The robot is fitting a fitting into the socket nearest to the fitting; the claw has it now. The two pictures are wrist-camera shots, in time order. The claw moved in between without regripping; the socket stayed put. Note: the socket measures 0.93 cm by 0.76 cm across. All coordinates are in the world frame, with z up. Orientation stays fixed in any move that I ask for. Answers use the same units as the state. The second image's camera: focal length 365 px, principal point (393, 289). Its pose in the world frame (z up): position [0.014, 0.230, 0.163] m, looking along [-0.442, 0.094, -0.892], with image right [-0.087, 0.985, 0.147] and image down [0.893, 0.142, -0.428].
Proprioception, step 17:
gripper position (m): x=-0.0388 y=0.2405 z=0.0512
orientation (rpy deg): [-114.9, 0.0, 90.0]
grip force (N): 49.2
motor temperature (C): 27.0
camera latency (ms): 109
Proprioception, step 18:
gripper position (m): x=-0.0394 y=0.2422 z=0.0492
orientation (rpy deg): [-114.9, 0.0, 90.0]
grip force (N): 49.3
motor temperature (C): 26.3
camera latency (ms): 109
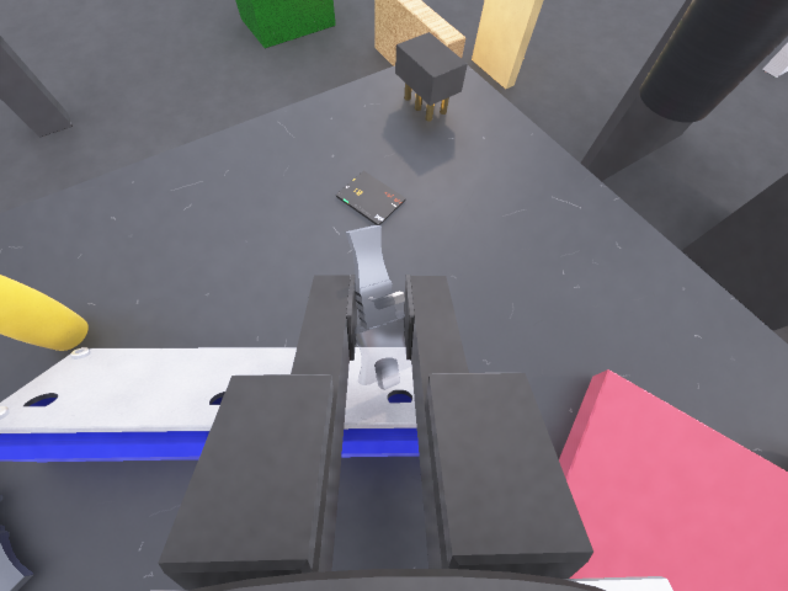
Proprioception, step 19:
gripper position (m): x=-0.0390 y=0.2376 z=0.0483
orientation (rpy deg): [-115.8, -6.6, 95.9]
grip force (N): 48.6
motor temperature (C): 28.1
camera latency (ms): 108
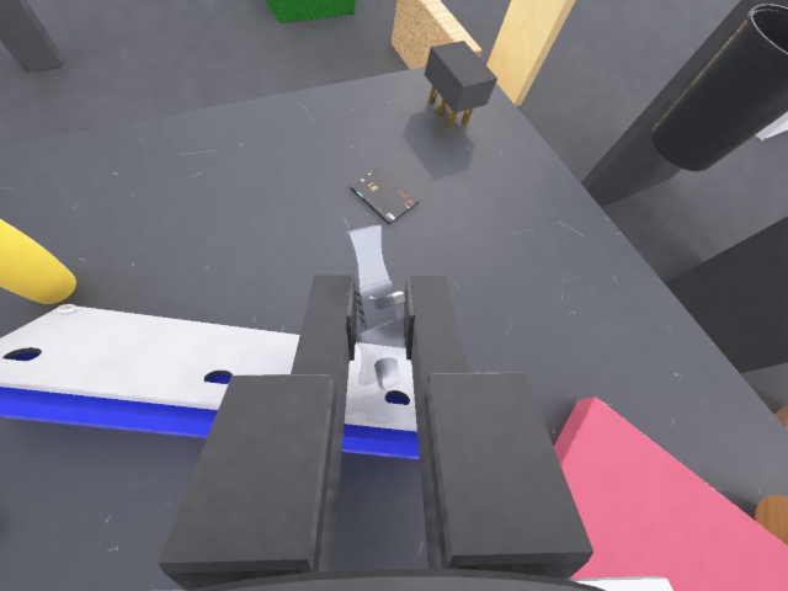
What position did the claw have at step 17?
x=-0.0388 y=0.2405 z=0.0512
